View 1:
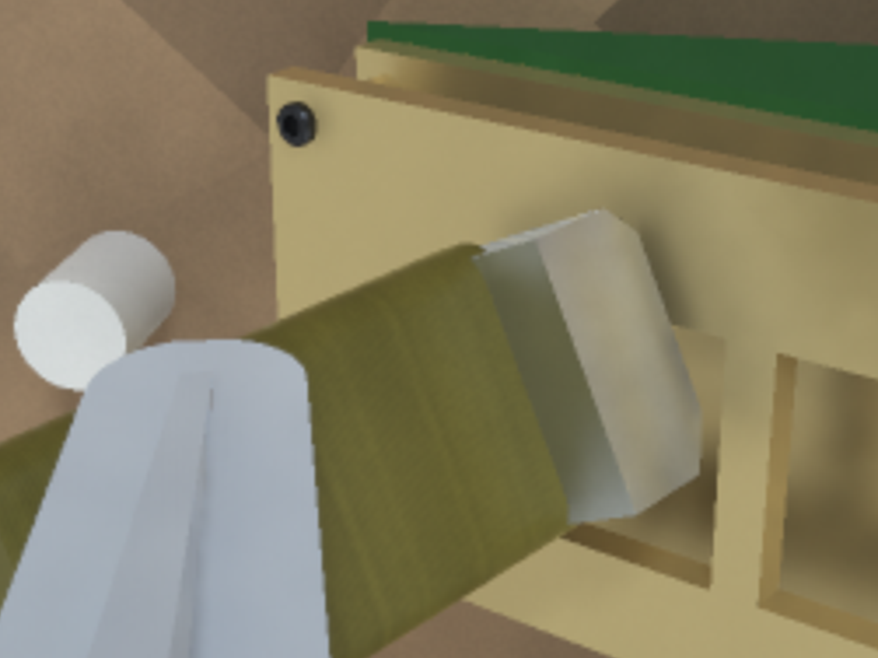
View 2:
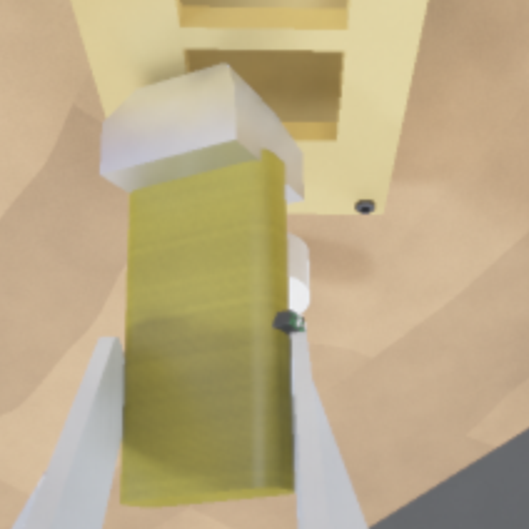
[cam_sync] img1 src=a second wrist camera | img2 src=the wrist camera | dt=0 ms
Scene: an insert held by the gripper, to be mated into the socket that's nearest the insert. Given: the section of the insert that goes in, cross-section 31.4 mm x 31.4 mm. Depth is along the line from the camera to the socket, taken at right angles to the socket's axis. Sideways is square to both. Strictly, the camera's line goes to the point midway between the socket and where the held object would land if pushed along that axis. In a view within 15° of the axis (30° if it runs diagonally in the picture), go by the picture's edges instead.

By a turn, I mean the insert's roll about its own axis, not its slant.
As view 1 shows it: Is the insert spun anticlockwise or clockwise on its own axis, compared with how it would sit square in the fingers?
anticlockwise

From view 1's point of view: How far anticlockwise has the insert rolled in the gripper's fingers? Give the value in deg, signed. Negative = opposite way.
26

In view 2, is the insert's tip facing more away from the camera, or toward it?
away

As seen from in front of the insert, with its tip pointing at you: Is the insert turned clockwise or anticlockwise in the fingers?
clockwise

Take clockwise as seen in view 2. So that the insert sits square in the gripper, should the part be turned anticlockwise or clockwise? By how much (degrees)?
clockwise, 26 degrees

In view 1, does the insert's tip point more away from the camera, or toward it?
away
